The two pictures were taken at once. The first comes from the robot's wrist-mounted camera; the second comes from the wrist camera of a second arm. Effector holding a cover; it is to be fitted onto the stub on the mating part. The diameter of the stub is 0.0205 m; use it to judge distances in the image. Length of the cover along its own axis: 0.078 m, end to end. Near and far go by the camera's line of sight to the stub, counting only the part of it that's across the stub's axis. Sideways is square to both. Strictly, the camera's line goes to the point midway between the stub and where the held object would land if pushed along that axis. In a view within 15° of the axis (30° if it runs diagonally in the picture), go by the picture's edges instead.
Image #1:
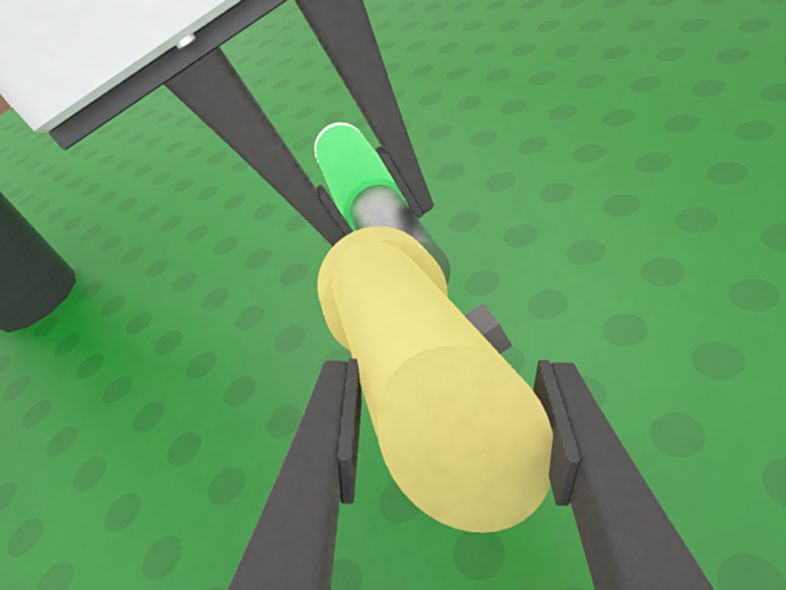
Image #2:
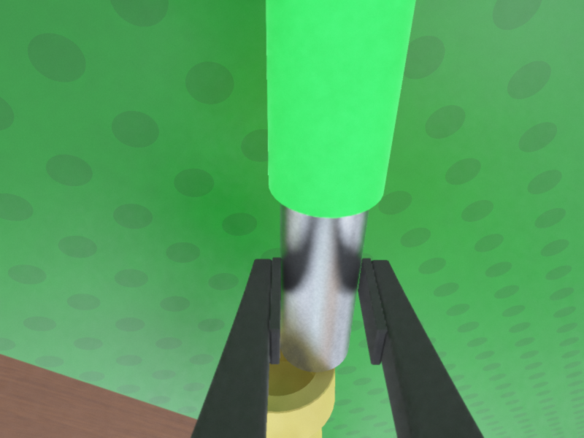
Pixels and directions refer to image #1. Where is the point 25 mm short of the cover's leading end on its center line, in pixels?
[396, 318]

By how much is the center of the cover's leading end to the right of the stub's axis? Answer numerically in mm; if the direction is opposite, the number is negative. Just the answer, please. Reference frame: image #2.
-10

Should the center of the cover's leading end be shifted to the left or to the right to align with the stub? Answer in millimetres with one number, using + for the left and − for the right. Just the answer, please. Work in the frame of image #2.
-10

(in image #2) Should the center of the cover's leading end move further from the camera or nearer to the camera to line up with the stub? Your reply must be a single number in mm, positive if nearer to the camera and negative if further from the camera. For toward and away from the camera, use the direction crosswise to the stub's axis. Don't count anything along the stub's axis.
-6

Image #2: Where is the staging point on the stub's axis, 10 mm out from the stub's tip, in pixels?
[312, 362]

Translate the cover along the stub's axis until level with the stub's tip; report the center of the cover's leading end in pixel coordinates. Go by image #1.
[374, 279]

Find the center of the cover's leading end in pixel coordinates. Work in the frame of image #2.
[279, 363]

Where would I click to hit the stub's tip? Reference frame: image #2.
[314, 342]

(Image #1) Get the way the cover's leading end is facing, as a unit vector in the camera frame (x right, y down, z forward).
[-0.22, -0.35, 0.91]

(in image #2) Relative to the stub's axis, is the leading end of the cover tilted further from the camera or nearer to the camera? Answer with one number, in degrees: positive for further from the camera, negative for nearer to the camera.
5.1

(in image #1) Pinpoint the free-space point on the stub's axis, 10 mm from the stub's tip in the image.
[424, 291]

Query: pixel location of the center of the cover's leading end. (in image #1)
[376, 283]

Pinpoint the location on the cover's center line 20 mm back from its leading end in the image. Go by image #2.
[282, 407]

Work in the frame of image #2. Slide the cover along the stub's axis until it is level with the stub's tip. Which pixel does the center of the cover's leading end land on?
[279, 358]

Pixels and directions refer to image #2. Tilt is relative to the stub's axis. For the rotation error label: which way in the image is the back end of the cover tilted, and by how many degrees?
Right, 3.5°

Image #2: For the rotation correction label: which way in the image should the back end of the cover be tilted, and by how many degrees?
Left, 3.5°

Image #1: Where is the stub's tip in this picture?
[415, 275]

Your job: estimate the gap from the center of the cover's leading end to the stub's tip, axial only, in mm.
2
